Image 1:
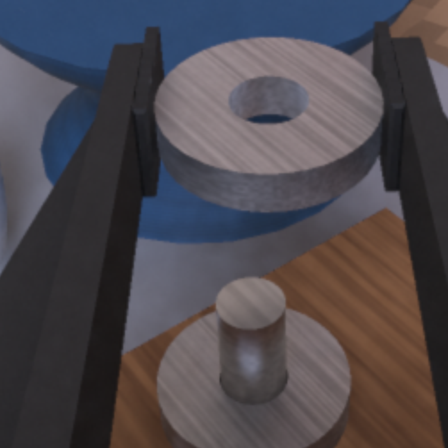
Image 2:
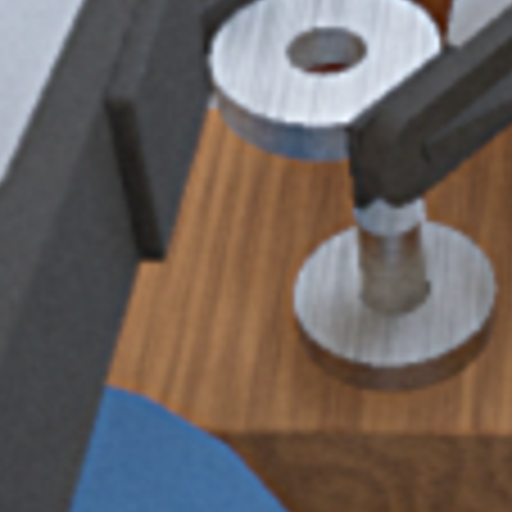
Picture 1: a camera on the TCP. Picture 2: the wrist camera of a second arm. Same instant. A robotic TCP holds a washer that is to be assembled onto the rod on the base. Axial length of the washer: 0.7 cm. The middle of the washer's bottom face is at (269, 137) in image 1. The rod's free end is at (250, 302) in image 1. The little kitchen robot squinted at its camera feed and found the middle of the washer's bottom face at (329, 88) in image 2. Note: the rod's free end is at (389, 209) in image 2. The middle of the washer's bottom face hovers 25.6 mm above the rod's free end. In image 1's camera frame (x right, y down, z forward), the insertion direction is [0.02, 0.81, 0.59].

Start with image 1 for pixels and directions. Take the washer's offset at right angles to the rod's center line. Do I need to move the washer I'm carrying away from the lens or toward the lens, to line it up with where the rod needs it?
I need to move it toward the lens.
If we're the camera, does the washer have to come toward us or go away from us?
toward us
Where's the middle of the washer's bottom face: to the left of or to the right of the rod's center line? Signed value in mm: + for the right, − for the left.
3.4
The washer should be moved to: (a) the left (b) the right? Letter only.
a
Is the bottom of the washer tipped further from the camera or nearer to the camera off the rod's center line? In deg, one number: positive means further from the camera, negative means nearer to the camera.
1
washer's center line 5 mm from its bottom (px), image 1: (268, 108)
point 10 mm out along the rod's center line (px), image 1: (248, 253)
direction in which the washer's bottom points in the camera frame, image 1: [0.02, 0.80, 0.60]
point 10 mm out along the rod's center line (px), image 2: (385, 158)
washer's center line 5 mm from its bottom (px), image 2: (327, 59)
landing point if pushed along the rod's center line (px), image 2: (343, 224)
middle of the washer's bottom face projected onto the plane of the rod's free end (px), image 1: (272, 271)
